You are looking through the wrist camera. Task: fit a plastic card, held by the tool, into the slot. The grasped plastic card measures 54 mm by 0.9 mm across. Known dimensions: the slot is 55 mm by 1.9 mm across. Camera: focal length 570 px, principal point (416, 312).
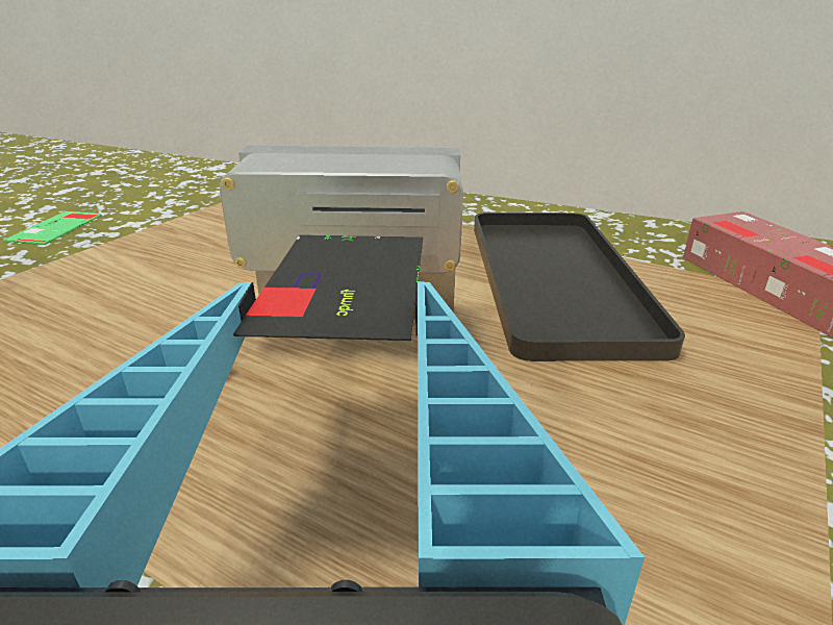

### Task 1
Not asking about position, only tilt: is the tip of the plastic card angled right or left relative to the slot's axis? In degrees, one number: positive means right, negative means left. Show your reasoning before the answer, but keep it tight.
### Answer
Tip at (361, 236)
50 mm back along its center line: (341, 286)
If it were straight, that would be at (346, 288)
The difference has a component of 5.7 px left
At about 2.83 px/mm, that's 5.7 / 2.83 = 2.0 mm
Its tail end leans asin(2.0 / 50) = 2° that way, so its tip points right
Answer: 2
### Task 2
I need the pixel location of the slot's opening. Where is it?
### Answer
(368, 210)
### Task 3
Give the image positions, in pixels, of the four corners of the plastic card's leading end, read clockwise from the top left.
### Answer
(302, 234), (419, 236), (419, 238), (302, 236)
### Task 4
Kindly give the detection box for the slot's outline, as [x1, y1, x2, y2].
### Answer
[313, 207, 423, 212]
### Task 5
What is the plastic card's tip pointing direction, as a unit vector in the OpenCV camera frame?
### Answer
[0.05, -0.47, 0.88]
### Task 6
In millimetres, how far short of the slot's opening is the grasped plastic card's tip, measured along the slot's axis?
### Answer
35.7 mm
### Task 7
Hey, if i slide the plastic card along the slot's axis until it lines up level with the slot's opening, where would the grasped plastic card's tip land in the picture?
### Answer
(368, 209)
